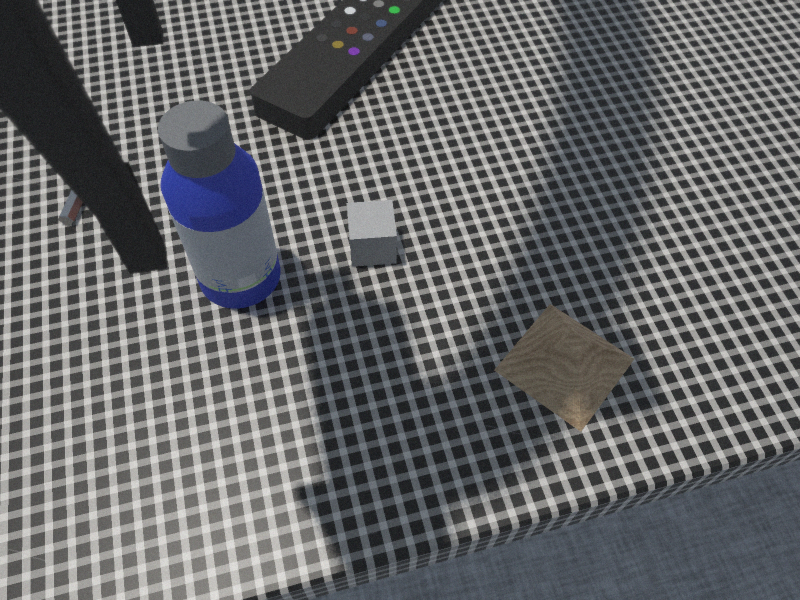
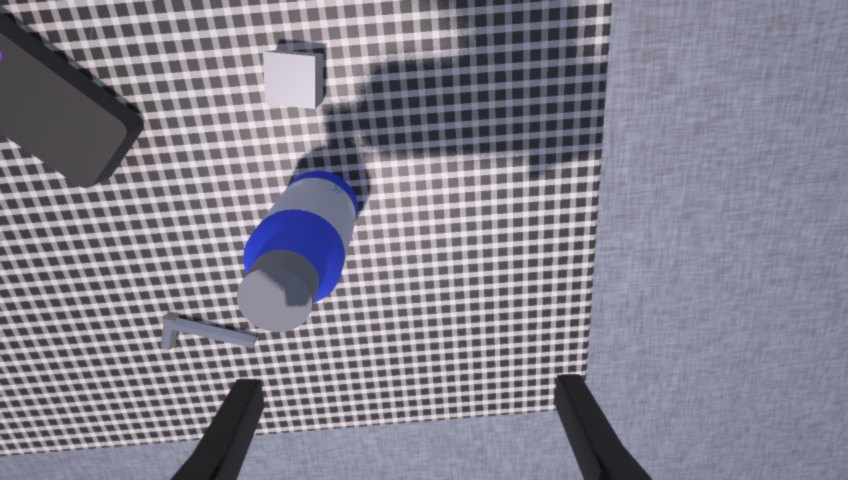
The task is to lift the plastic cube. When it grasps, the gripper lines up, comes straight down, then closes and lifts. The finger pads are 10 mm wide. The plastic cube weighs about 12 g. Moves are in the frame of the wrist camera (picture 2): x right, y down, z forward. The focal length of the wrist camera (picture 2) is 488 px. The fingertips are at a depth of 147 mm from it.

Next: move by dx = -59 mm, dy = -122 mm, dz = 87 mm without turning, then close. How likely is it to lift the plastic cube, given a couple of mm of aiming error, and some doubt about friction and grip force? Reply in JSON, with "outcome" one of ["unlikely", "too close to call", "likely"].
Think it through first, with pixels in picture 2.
Open fingertips: (199, 80) and (384, 80)
Their height above the table: 21 mm
Way in: clear.
The fingers overlap it by 3 mm from their tips.
Width at the pads: 24 mm
Once gripped, the pads press on it head-on.
Weight: about 12 g
Center of mass: (295, 78), 0 mm horizontally from the middle of where it's gripped
The pads can hold that.
Answer: {"outcome": "likely"}

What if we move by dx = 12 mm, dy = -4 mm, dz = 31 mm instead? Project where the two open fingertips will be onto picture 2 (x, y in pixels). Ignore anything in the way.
(323, 353) and (564, 350)

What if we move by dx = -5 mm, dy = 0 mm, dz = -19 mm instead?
(219, 414) and (554, 409)

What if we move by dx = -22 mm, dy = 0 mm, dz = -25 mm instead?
(141, 424) and (495, 418)

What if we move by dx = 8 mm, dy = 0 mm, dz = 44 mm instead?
(321, 356) and (545, 354)

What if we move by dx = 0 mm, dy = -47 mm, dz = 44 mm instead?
(300, 234) and (524, 233)

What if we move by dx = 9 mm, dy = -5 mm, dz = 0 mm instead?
(294, 376) and (585, 372)

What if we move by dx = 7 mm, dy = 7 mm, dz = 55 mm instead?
(323, 366) and (535, 363)

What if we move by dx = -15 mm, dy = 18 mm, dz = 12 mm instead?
(229, 434) and (499, 429)
